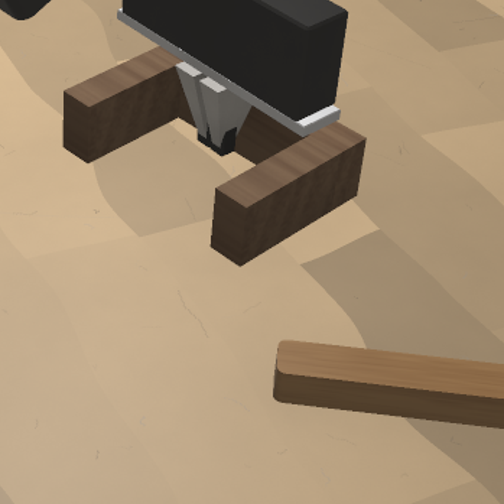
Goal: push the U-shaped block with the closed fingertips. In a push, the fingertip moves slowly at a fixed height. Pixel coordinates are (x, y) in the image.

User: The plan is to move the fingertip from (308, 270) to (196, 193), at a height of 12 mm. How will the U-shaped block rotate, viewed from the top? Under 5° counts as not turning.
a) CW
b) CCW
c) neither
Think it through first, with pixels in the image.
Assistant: In the image, it goes mostly left.
The center of mass is at (224, 134). Projected to the push's height, it's at (223, 142).
The push's line passes below the center of mass.
Pushing left, below the center of mass, turns it clockwise.
Answer: a
